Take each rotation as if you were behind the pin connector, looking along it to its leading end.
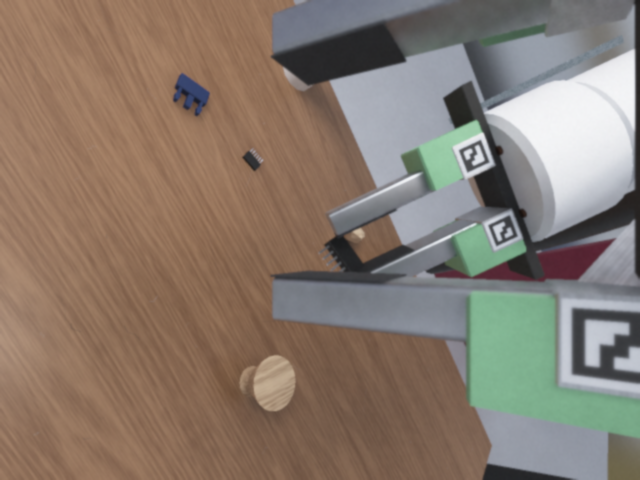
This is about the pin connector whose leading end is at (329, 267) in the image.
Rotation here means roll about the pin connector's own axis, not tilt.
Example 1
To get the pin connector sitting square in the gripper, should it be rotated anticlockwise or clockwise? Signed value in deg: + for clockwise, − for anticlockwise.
-14
